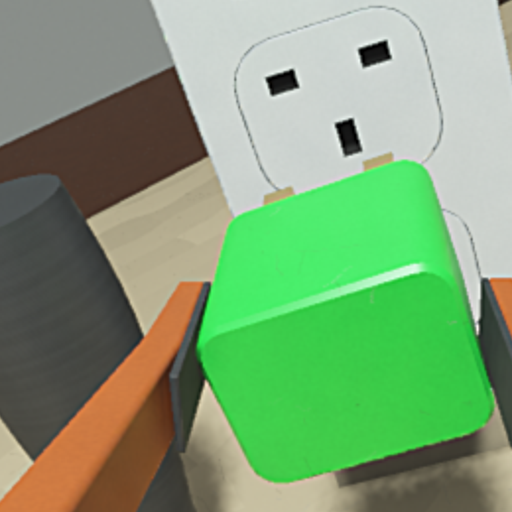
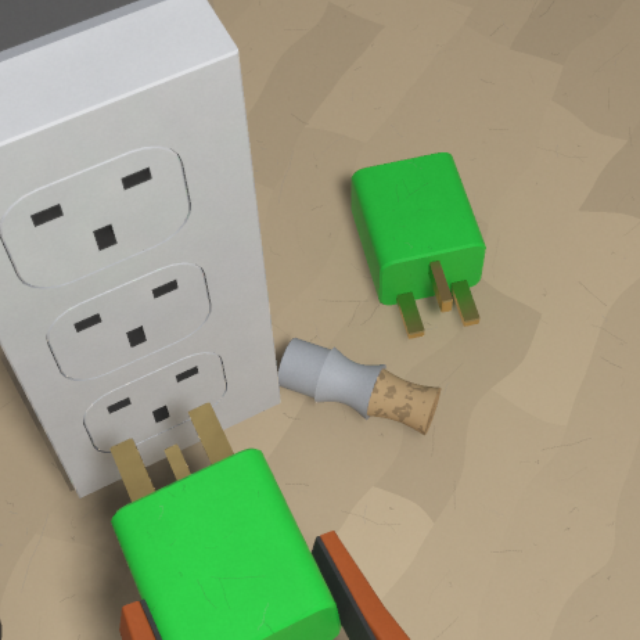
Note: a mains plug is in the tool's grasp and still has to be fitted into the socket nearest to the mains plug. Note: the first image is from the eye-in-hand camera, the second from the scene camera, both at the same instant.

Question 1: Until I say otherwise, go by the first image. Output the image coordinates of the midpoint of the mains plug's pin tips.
x=345, y=220

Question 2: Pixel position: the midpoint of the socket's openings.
x=339, y=107

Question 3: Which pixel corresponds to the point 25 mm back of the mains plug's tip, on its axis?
x=345, y=272

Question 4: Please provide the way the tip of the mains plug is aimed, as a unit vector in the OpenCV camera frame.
[0.02, -0.51, 0.86]

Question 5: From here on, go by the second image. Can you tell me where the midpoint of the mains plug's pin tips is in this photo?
x=167, y=440

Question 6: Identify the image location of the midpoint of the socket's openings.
x=132, y=323

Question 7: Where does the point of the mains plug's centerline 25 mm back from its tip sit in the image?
x=202, y=520

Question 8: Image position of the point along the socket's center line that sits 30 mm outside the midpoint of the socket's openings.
x=176, y=412

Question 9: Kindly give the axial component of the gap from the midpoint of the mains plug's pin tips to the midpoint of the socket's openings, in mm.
28.9

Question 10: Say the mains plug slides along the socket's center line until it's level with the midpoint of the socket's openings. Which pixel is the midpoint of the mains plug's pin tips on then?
x=126, y=356

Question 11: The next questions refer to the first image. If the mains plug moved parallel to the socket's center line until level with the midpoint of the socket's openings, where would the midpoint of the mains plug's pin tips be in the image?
x=340, y=173

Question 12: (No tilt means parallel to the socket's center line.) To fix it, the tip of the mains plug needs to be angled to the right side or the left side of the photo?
It needs to be angled to the left side.

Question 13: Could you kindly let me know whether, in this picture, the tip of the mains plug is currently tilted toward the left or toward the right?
The tip is tilted toward the right.

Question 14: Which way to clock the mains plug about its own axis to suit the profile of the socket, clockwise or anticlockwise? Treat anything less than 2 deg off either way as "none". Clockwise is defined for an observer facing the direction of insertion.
clockwise

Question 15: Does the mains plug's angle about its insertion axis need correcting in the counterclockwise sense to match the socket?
No.

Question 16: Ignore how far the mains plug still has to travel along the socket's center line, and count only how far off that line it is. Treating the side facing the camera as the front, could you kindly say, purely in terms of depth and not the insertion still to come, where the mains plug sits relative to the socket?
Behind it

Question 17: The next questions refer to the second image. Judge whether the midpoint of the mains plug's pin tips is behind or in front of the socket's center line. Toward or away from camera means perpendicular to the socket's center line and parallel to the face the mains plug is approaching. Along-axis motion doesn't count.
behind

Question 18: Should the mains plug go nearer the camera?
Yes

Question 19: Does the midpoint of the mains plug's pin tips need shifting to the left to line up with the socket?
no

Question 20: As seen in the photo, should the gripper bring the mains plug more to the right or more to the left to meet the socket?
It should bring it more to the right.

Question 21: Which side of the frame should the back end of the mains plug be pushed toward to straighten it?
Right

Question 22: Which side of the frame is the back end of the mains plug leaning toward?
Left
